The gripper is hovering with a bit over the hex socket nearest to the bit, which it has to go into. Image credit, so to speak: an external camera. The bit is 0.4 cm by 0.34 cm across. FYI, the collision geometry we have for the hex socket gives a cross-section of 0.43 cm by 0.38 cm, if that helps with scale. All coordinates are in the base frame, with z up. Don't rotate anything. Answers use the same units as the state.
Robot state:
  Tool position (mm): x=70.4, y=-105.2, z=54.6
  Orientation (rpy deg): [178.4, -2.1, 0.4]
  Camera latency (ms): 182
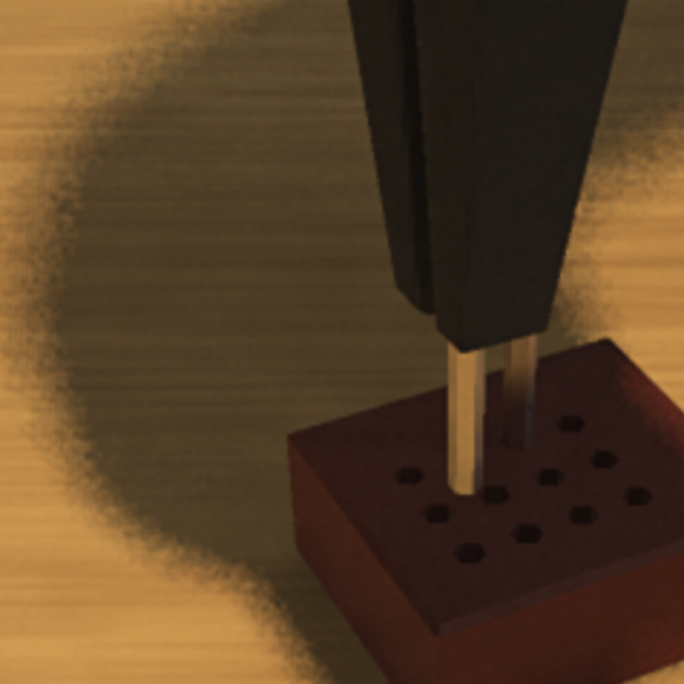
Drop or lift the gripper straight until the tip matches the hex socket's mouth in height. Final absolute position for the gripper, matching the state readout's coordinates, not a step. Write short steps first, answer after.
Now at x=70.4, y=-105.2, z=54.6
Move by x=0.0, y=0.0, z=-10.5
x: 70.4 + 0.0 = 70.4
y: -105.2 + 0.0 = -105.2
z: 54.6 - 10.5 = 44.1
Answer: x=70.4, y=-105.2, z=44.1
